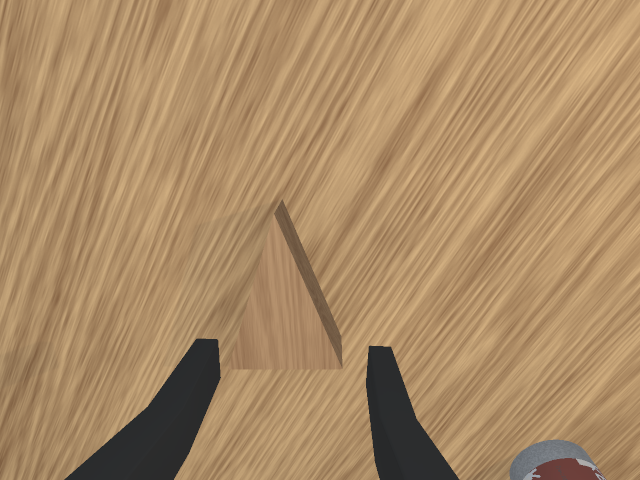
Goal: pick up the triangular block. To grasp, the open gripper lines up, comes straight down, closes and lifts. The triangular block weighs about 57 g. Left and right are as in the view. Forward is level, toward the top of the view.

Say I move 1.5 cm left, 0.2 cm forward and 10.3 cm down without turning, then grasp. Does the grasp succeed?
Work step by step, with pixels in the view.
Open fingertips: (244, 244) and (326, 247)
Their height above the table: 0.7 cm
Way in: clear.
The fingers overlap it by 2.5 cm from their tips.
Width at the pads: 2.2 cm
Once gripped, the pads press on it about 20° from head-on.
Weight: about 57 g
Center of mass: (285, 307), 3.4 cm horizontally from the middle of where it's gripped
The pads can hold that.
Answer: Yes.
